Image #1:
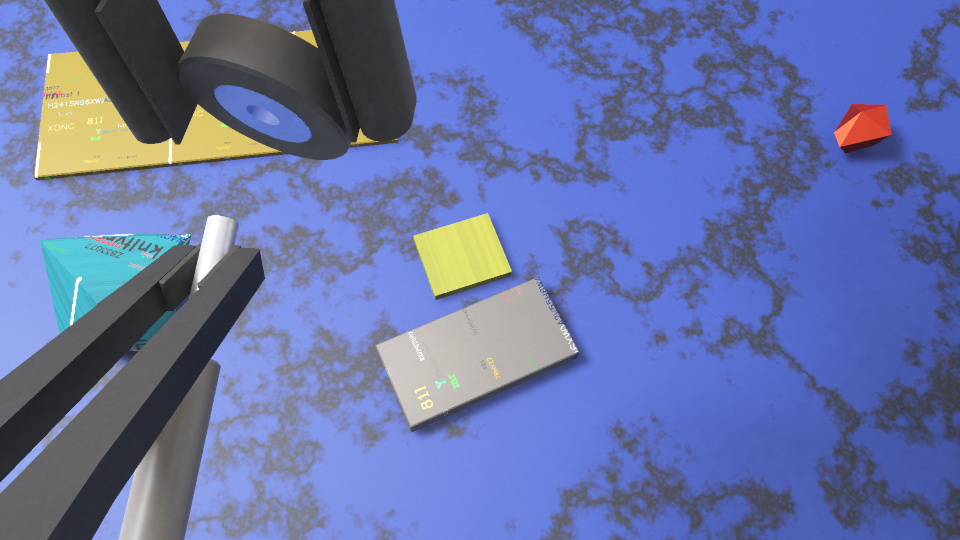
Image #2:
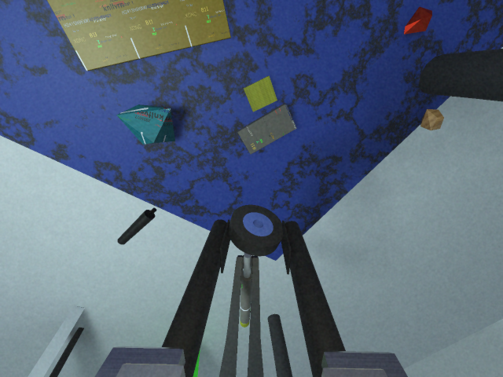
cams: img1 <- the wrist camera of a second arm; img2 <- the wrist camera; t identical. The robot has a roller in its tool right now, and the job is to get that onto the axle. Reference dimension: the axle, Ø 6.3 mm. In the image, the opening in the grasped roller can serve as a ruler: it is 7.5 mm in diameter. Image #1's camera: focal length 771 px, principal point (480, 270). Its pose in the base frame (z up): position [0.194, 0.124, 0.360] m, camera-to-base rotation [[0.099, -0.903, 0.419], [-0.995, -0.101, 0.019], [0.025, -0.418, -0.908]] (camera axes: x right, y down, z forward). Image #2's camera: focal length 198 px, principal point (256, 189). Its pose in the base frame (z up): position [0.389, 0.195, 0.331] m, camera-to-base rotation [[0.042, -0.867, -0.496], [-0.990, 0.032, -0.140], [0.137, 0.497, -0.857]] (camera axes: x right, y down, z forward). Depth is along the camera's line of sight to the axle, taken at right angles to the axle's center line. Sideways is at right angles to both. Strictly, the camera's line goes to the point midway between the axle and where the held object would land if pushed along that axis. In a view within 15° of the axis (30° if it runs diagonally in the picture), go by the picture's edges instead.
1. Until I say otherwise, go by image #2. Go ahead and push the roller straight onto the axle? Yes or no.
No. Swing the roller's rear end 13.9 degrees to the left, pivoting on its leading end. Move the roller 3.7 mm to the left. Then push it straight on.
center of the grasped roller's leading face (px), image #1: (263, 115)
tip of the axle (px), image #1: (223, 221)
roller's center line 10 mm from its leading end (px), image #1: (281, 76)
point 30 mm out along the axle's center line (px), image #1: (251, 95)
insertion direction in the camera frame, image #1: [-0.10, 0.94, -0.33]
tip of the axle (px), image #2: (247, 254)
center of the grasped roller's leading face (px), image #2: (253, 233)
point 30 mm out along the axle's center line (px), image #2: (248, 228)
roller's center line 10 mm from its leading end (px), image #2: (257, 224)
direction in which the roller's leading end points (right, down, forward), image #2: [-0.29, 0.77, 0.57]
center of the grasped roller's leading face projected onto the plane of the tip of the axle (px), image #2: (252, 254)
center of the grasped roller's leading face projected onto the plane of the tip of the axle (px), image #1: (239, 221)
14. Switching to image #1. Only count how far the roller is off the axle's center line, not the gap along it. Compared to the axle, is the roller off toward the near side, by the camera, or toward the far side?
Toward the near side, 2.0 mm.
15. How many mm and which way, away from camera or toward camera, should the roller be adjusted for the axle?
2.0 mm away from the camera.
